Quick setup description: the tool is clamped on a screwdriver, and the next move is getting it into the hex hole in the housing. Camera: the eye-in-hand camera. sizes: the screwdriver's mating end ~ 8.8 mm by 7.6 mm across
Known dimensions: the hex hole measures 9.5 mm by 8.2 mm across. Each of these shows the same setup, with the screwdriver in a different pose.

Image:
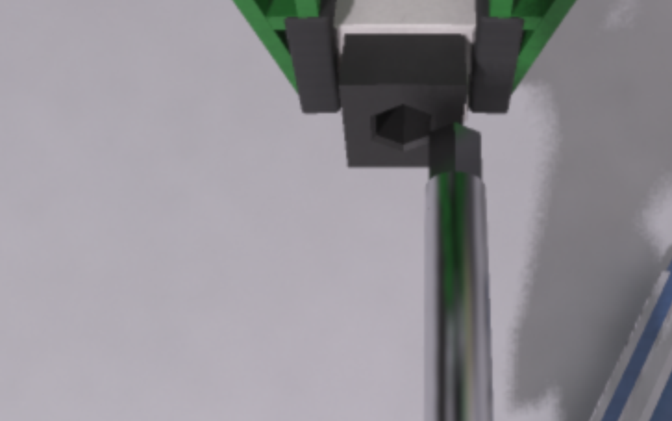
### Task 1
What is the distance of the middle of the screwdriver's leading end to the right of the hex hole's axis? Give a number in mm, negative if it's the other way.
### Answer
7.6
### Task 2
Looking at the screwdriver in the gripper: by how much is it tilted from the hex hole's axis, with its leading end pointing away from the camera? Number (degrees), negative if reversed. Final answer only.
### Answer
0
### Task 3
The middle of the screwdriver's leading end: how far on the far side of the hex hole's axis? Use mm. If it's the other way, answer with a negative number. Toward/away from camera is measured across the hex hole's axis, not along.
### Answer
0.3

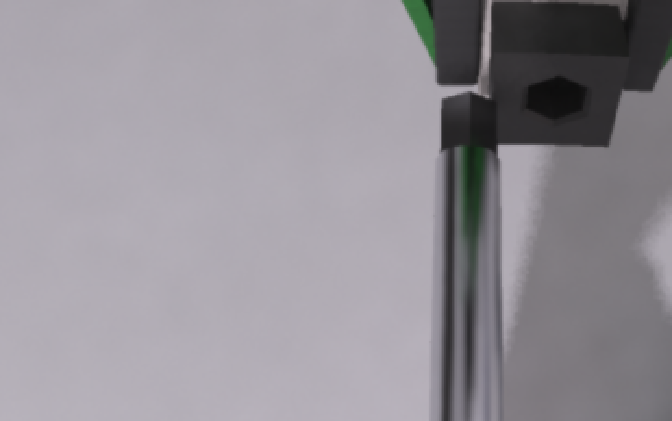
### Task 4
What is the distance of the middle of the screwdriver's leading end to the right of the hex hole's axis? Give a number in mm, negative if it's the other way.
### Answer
-12.3
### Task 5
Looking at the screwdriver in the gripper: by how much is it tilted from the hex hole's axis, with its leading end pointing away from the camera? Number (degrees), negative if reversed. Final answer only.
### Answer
-5

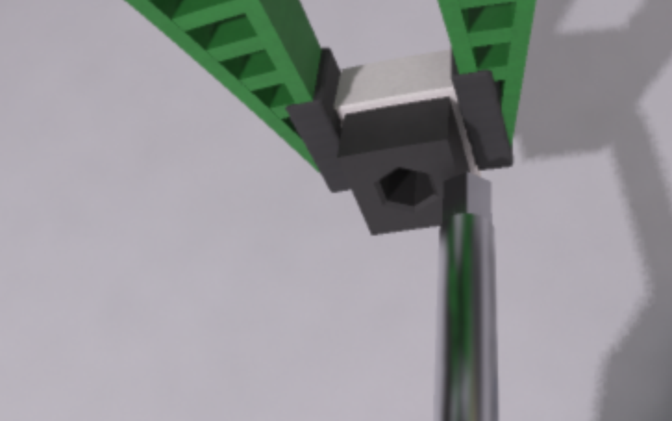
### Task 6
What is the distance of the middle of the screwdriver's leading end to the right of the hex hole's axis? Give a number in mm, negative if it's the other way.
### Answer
9.8
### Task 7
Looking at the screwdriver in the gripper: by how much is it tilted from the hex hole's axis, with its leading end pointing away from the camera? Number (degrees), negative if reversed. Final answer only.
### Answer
0
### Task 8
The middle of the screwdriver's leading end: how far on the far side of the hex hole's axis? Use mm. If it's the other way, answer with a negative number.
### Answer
-1.9

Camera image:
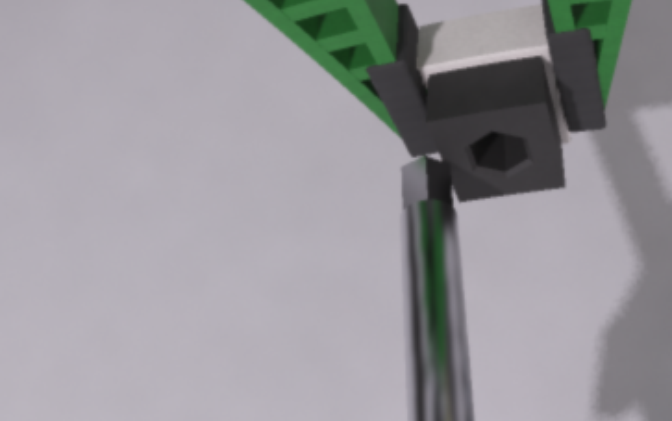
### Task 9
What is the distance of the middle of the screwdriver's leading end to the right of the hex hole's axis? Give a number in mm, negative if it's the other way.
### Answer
-11.4
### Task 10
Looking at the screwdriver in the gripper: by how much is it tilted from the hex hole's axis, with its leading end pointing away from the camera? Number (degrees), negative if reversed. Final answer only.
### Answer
1
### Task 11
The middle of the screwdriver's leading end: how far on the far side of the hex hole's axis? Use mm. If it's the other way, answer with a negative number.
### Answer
3.6

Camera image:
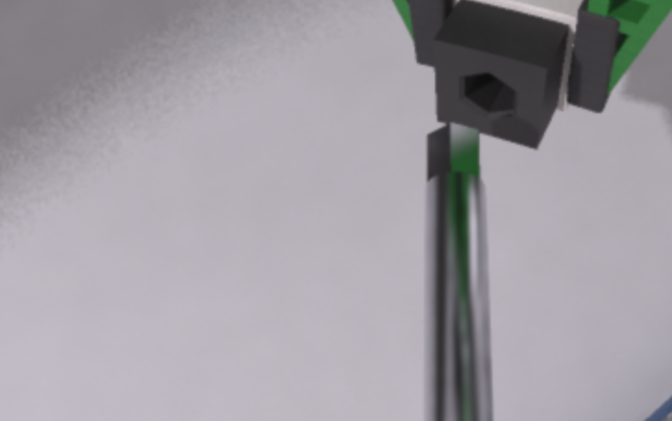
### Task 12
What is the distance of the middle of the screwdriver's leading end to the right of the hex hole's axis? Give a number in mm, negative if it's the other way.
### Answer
-1.4
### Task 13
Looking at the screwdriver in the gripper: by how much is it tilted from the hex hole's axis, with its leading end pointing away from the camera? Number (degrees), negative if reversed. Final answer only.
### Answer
7
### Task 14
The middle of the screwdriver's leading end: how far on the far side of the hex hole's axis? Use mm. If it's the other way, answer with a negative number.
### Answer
-1.0
